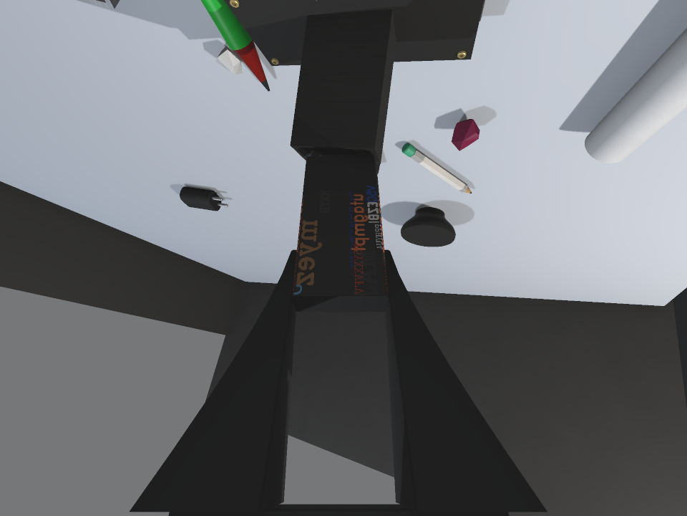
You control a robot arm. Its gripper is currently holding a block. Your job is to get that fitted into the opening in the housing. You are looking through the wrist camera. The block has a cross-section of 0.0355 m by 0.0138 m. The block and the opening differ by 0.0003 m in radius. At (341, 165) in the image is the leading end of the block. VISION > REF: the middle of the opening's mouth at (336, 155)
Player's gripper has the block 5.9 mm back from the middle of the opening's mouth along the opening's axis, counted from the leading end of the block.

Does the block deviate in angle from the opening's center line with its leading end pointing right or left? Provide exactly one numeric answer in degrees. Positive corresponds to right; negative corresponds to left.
-4

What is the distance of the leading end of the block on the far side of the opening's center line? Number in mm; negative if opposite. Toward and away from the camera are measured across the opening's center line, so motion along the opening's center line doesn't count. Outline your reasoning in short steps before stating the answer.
Leading end at (341, 165), opening at (336, 155)
Gap along the axis ≈ 5.9 mm
Pushed straight in, it lands at (342, 154)
Its miss has a component of 1.6 px to the near side
Scale that way ≈ 0.64 px/mm
Offset = 1.6 / 0.64 = 2.5 mm
=> -2.5

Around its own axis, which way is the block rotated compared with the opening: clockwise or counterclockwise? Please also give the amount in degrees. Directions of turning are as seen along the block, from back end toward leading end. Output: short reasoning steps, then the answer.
Across its leading end, its midline runs from (307, 165) to (375, 165)
Matched to the opening, that would run from (308, 171) to (374, 159)
So it's rolled about 12° clockwise
=> 12° clockwise

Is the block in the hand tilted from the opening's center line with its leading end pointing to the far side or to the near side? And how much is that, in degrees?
34° to the far side
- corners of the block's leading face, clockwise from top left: (306, 154), (376, 154), (374, 175), (308, 175)
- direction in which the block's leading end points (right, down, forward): [0.00, -0.82, 0.57]
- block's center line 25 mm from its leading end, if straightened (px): (335, 212)
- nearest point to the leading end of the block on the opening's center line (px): (335, 166)
